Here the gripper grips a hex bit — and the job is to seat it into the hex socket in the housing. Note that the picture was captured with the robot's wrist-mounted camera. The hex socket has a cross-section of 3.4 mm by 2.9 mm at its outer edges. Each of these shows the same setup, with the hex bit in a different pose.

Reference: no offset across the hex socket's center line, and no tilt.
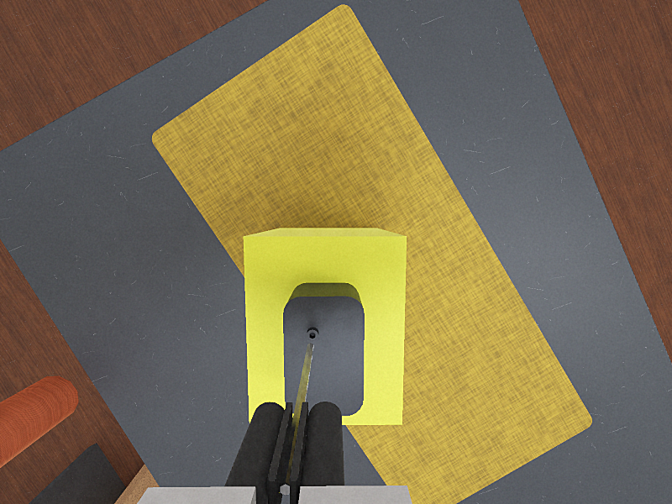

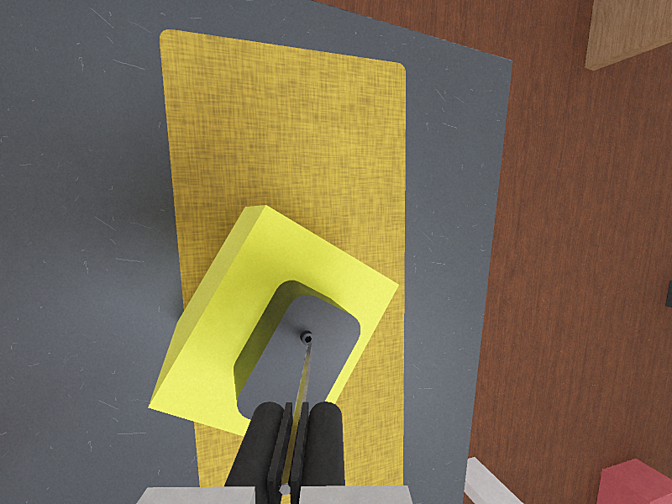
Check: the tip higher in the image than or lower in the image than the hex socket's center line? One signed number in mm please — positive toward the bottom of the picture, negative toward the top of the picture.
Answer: 2
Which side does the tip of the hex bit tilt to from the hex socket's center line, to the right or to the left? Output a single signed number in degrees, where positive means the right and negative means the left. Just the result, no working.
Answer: 20
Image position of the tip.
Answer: (310, 345)
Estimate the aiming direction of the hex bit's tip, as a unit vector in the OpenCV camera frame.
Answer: [-0.01, -0.11, 0.99]

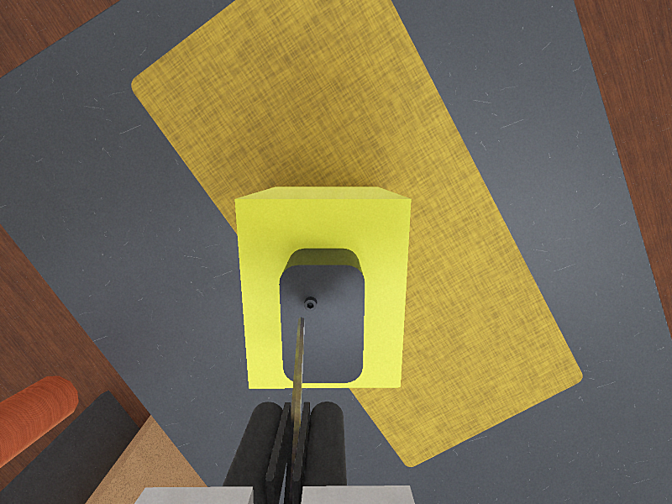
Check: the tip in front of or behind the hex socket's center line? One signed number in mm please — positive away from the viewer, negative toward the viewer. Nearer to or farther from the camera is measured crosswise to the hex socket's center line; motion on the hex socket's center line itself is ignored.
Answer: 3
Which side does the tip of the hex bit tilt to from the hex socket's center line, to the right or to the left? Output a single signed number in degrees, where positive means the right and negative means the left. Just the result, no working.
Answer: -4
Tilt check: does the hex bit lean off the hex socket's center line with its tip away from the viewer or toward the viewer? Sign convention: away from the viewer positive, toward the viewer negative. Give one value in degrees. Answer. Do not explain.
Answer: -5
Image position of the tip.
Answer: (301, 319)
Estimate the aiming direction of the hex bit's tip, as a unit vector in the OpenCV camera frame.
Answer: [-0.07, -0.34, 0.94]

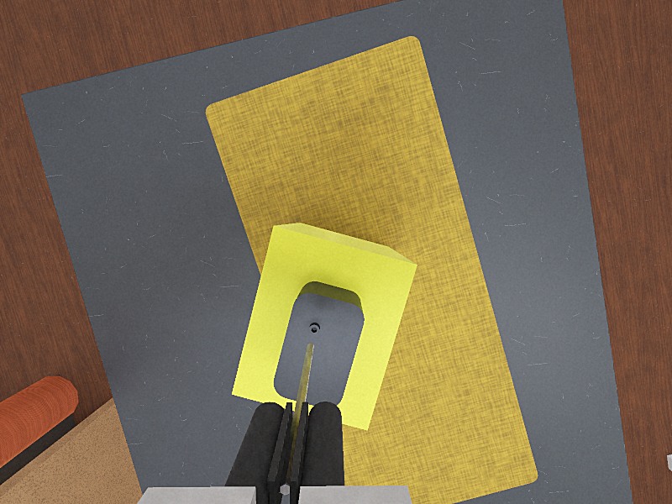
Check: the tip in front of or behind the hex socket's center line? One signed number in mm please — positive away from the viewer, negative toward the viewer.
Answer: -4
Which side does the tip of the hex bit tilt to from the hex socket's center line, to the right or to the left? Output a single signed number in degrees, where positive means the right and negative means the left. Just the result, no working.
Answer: -2
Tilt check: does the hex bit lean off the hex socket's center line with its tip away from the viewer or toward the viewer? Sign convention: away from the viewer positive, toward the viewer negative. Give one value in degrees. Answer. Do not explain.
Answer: 0
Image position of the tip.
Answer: (310, 345)
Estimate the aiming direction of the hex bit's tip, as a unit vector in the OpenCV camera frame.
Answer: [-0.01, -0.11, 0.99]

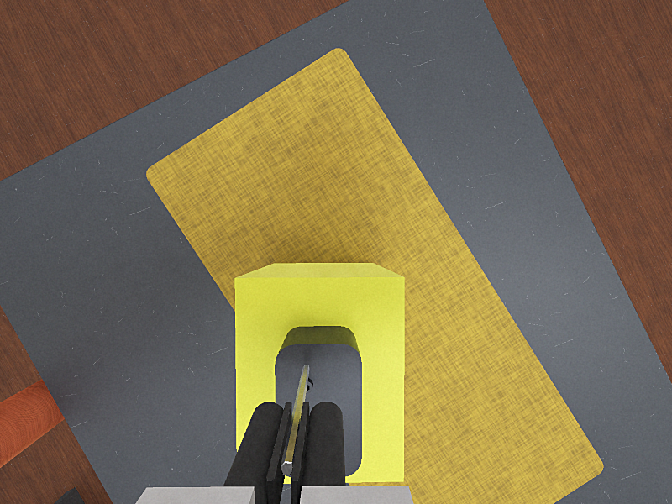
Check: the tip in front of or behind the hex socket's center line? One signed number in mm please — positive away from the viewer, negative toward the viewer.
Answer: -9
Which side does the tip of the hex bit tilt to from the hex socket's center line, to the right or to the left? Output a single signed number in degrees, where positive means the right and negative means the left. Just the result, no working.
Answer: 0
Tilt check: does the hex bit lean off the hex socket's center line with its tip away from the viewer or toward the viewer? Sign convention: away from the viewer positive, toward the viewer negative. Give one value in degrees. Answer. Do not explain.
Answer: 6
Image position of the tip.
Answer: (306, 367)
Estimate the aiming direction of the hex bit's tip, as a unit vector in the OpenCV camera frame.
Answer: [-0.04, 0.08, 1.00]

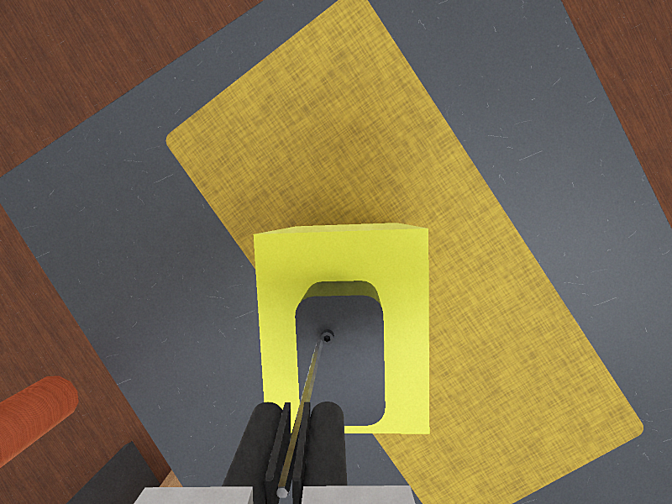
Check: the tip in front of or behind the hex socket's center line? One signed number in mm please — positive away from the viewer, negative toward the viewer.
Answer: 2
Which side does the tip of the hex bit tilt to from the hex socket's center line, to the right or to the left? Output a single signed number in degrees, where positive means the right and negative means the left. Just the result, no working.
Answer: -1
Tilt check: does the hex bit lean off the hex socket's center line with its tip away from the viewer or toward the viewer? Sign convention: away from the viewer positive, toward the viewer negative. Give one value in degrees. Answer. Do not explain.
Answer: -2
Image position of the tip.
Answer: (319, 342)
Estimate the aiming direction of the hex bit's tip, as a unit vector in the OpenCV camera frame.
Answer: [0.06, -0.14, 0.99]

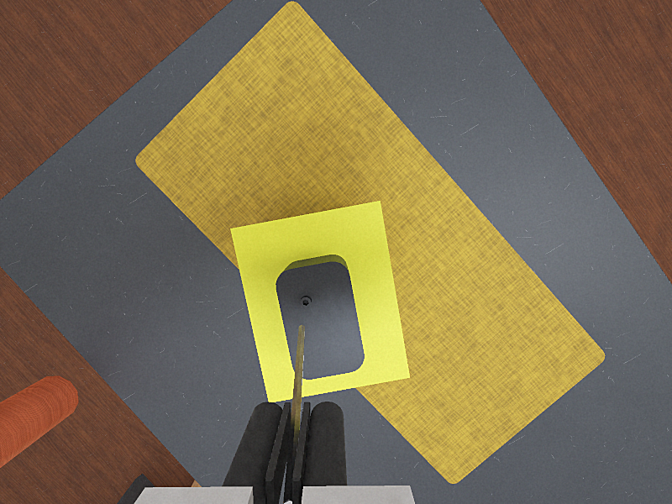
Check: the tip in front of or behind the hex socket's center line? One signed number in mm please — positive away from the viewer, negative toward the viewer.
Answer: 3
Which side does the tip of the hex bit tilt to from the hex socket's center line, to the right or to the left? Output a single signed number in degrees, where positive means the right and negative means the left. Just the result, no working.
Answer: -6
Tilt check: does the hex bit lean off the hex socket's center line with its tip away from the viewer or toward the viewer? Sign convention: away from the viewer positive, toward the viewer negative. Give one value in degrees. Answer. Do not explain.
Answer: -8
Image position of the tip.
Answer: (301, 327)
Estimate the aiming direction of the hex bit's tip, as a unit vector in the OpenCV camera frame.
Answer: [-0.07, -0.27, 0.96]

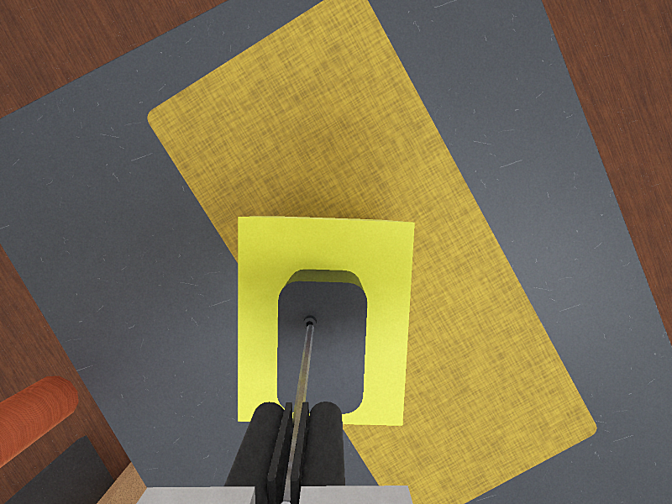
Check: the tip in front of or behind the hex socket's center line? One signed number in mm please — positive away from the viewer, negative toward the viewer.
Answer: 1
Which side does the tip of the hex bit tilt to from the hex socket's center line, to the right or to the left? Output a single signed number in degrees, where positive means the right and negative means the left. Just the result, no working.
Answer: -2
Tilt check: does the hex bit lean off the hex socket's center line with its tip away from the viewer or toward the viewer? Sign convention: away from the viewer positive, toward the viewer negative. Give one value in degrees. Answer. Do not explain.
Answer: -10
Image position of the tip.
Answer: (310, 327)
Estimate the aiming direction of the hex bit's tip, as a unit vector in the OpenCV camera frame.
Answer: [-0.01, -0.28, 0.96]
